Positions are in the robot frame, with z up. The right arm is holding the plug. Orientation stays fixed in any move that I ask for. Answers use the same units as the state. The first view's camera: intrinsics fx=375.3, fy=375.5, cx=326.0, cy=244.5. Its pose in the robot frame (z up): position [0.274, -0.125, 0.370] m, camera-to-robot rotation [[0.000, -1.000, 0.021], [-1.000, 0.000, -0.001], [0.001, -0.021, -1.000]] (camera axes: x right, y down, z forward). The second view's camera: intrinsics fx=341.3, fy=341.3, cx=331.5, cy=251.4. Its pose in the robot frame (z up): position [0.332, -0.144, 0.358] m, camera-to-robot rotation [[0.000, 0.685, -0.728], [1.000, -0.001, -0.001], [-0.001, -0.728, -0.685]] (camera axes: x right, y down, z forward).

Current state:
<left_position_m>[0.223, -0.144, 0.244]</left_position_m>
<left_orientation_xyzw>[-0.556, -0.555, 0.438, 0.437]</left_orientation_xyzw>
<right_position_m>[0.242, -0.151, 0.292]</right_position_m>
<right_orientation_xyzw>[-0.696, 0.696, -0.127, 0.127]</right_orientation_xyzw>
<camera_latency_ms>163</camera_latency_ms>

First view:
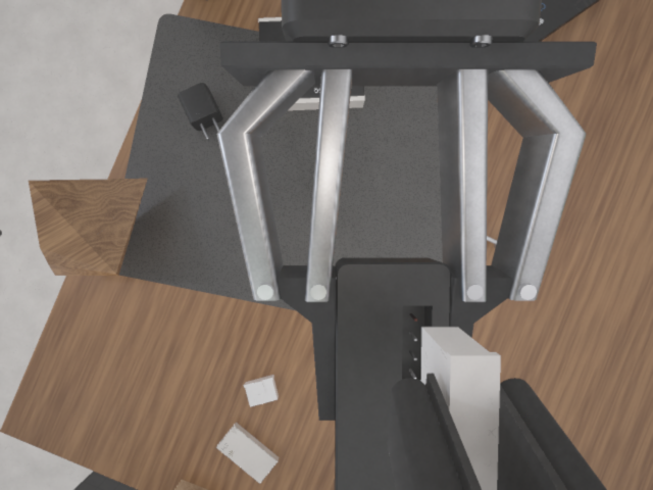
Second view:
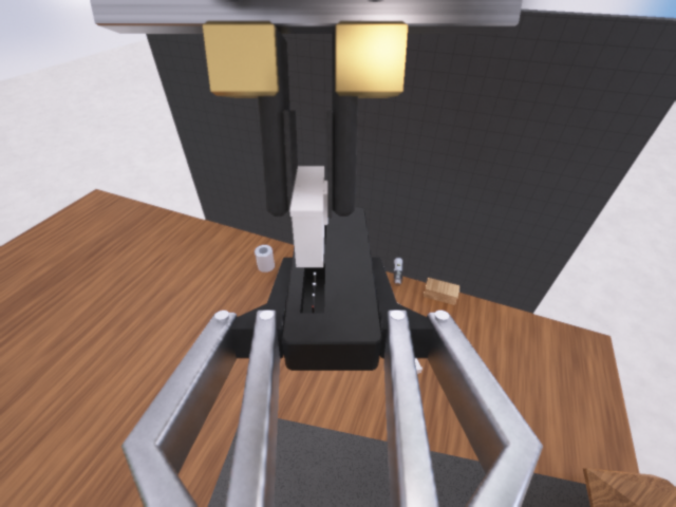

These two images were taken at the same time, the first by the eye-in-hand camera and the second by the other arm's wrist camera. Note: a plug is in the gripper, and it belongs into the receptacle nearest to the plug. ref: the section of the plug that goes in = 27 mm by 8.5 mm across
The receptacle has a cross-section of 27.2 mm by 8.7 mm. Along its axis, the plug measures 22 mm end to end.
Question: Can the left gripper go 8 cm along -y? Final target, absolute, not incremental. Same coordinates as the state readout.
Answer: [0.223, -0.224, 0.244]
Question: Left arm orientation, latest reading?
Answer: [-0.556, -0.555, 0.438, 0.437]
